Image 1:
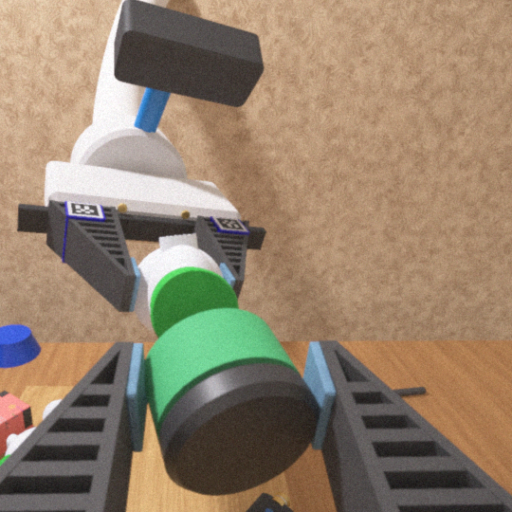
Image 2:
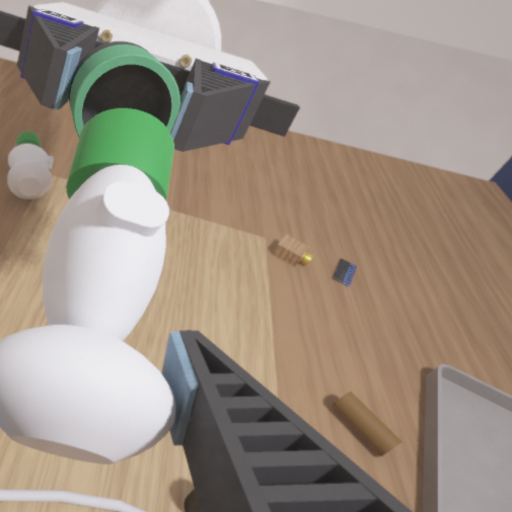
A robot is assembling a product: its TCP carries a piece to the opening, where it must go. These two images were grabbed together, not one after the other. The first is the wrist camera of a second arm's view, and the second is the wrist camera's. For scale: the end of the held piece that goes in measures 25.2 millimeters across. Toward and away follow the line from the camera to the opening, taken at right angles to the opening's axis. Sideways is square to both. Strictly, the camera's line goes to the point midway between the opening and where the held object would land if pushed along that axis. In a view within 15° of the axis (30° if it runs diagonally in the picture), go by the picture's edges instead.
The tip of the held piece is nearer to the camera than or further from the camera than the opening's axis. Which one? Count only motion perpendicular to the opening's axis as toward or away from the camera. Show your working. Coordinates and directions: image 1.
Image 1: tip at x=195, y=313, opening at x=210, y=362
Image 2: tip at x=126, y=143, opening at x=126, y=112
Let g be the gap along the axis, d the offset away from image 1's camera, and s the offset to the right in image 1
s ≈ 1.9 mm
In image 1 it looks 14.1 mm out along the axis: 0.74 g - 0.67 d + 0.01 s = 14.1
In image 2 it looks -3.9 mm across the axis (right is positive): -0.91 d - 0.41 s = -3.9
Solving: g = 22.1 mm, d = 3.4 mm
Final answer: further
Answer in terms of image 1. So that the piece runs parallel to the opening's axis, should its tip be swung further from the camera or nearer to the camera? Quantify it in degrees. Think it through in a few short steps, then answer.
Tip at x=195, y=313
50 mm back along its center line: x=181, y=296
If it were straight, that would be at x=157, y=231
The difference has a component of 57.8 px further from the camera
At about 2.18 px/mm, that's 57.8 / 2.18 = 26.5 mm
Its back end leans asin(26.5 / 50) = 32° that way, so its tip points nearer to the camera
Final answer: further, 32°
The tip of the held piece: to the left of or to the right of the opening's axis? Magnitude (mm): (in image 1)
right, 1.9 mm
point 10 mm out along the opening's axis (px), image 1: x=198, y=335
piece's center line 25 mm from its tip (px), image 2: x=110, y=219
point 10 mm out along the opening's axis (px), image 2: x=132, y=122
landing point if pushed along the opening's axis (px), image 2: x=115, y=118
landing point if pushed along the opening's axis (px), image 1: x=221, y=368
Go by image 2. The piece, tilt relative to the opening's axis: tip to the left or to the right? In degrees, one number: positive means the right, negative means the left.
27
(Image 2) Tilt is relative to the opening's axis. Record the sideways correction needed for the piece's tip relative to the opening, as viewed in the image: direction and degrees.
Left, 27°
